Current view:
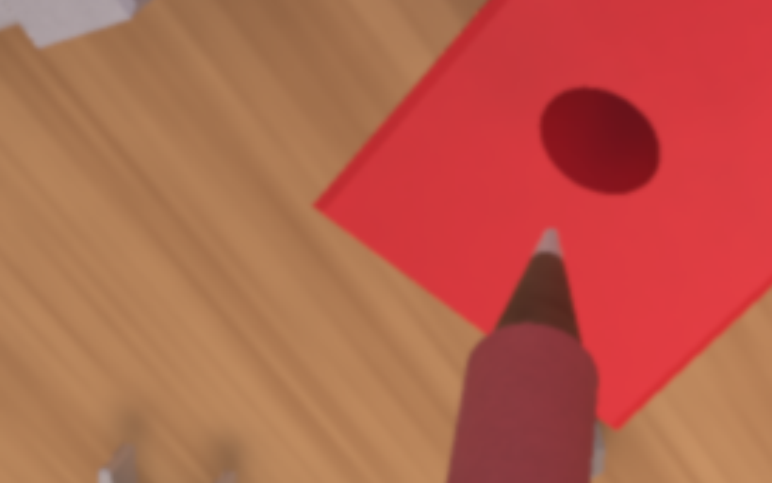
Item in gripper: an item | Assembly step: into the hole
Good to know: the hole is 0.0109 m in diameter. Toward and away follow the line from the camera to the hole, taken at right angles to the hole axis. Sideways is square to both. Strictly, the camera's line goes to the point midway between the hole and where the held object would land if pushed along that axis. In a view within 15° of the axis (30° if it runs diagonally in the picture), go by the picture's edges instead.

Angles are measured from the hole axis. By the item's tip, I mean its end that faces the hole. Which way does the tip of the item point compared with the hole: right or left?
Left
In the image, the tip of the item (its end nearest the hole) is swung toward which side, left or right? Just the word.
left
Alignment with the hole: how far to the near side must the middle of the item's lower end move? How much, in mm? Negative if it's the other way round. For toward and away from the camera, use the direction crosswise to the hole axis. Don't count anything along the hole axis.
0.1
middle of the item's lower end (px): [551, 233]
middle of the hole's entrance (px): [600, 141]
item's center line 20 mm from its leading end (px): [534, 363]
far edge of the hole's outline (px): [573, 182]
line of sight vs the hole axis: 35°
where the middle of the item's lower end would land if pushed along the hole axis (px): [607, 147]
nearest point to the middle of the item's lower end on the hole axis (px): [543, 227]
